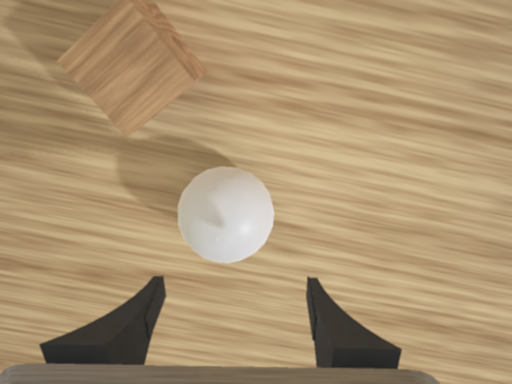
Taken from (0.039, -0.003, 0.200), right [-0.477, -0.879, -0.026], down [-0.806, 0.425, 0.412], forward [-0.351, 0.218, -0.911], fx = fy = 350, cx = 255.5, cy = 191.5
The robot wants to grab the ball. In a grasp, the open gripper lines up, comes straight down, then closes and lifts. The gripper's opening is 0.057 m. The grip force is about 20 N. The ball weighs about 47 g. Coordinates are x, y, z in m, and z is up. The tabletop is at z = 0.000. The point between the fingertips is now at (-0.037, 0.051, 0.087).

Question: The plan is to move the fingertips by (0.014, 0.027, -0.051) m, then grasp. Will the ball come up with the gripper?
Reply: No

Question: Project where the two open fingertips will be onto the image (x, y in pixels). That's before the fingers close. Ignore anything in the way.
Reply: (133, 223) and (239, 223)
